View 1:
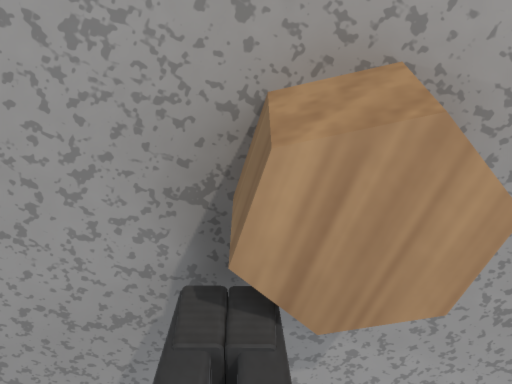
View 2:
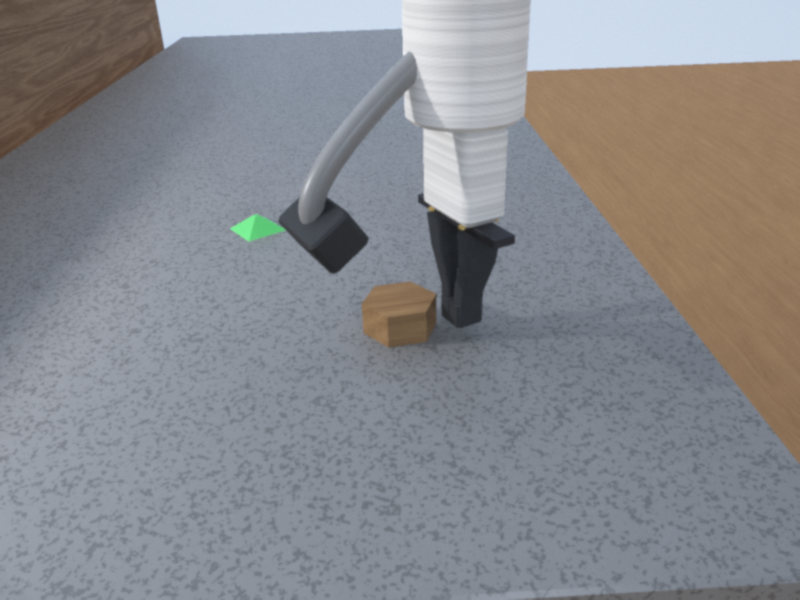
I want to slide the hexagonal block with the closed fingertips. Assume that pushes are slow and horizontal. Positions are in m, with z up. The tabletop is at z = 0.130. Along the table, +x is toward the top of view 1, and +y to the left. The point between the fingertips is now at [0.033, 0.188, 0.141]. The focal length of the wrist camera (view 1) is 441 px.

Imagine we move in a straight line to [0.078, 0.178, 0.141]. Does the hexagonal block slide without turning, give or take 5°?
No.

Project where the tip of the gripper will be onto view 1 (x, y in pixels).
[275, 139]

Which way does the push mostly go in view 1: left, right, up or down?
up

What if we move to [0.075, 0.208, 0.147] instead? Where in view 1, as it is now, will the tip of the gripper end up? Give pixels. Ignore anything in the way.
[95, 175]

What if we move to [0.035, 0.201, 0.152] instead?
[163, 352]

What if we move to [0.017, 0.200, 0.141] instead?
[183, 357]

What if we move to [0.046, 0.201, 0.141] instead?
[164, 274]

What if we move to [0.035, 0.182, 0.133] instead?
[255, 283]
